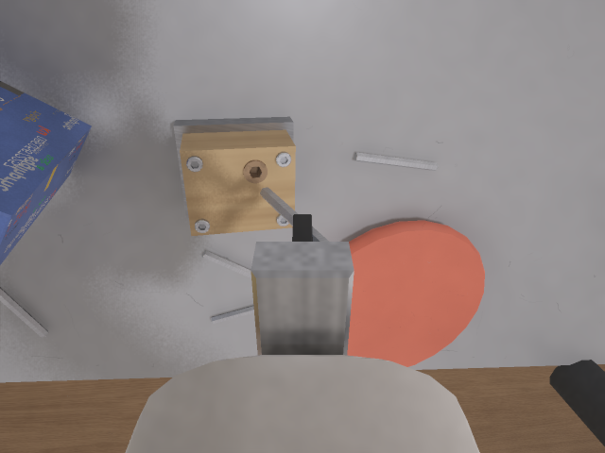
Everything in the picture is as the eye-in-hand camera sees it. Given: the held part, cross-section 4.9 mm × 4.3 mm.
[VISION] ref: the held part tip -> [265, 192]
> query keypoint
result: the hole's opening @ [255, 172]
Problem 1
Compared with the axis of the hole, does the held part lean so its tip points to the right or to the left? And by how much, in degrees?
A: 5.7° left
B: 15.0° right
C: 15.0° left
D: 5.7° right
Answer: C
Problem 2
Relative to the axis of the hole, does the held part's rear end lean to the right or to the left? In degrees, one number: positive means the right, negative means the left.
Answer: +15.0
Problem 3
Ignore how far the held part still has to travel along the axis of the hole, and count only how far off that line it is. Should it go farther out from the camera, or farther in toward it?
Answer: Farther in toward the camera, 2.9 mm.
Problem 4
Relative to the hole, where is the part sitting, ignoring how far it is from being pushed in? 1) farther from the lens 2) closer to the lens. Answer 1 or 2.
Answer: 1
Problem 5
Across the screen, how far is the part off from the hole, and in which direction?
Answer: 1.6 mm to the right
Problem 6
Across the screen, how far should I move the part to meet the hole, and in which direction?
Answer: 1.6 mm to the left
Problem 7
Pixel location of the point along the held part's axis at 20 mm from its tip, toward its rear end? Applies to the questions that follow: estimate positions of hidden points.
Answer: [285, 210]
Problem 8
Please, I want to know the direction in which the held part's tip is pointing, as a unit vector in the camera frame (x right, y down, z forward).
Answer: [-0.45, -0.41, 0.79]
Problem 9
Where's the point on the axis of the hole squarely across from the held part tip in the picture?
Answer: [259, 186]
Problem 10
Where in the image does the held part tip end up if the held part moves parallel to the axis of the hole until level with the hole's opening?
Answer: [260, 177]
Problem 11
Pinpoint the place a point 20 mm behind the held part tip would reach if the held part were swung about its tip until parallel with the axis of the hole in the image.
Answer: [271, 215]
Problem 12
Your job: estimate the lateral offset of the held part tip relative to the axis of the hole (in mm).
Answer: 3.3
